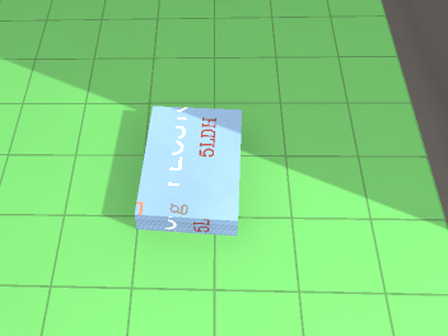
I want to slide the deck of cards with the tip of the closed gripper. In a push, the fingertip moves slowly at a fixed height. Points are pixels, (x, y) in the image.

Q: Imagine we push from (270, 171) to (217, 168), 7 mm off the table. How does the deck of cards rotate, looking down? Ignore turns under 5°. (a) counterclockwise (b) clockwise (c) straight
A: c
